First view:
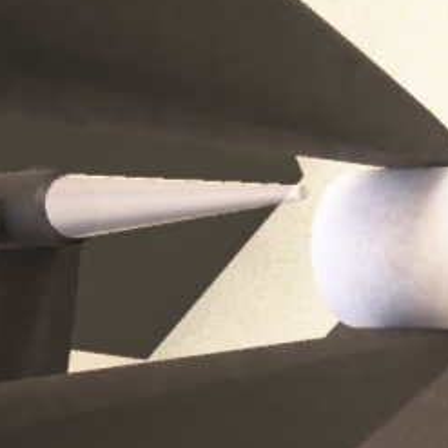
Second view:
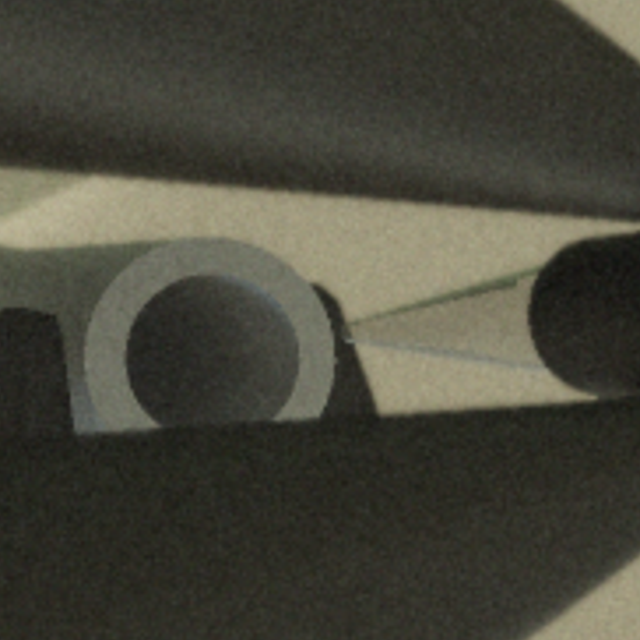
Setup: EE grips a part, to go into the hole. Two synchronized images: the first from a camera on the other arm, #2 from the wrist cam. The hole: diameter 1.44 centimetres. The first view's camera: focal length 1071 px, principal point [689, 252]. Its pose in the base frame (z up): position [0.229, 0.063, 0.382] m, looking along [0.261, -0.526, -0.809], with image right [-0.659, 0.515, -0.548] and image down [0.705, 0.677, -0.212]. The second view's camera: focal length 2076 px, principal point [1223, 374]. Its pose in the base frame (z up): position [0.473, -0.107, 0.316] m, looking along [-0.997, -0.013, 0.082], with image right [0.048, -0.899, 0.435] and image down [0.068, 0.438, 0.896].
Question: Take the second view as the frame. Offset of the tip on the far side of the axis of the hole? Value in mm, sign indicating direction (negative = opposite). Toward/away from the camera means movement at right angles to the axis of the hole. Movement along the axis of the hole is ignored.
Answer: 7.2

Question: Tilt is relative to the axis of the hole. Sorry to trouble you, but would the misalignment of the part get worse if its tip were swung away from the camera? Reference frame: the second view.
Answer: Yes

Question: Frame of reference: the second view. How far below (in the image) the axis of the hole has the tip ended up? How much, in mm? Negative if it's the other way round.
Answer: -2.4

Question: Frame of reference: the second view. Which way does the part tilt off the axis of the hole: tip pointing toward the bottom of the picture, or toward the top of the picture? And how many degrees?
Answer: 1.6 degrees down

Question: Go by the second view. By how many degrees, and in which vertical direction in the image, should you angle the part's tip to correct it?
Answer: 1.6° up
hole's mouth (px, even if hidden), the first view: [361, 248]
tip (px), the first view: [302, 192]
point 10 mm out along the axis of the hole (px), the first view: [296, 248]
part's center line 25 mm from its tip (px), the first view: [157, 201]
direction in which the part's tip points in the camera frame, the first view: [0.94, -0.03, -0.33]
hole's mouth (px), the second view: [215, 358]
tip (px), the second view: [352, 331]
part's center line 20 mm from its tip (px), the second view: [460, 325]
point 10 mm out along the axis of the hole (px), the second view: [265, 359]
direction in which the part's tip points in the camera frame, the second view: [-0.71, 0.01, 0.70]
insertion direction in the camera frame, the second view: [-0.74, -0.02, 0.67]
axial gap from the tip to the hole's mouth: 9.9 mm
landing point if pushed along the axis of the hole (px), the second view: [300, 331]
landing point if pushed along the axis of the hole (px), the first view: [366, 191]

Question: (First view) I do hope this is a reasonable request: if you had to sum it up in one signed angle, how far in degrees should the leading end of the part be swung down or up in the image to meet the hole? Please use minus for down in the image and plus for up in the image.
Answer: -1.8°

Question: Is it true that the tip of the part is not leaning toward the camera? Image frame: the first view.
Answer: No

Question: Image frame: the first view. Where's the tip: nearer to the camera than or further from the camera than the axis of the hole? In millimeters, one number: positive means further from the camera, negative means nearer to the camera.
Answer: 1.5

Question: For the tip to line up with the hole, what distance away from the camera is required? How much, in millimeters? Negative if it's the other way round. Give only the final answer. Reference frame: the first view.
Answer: -1.5
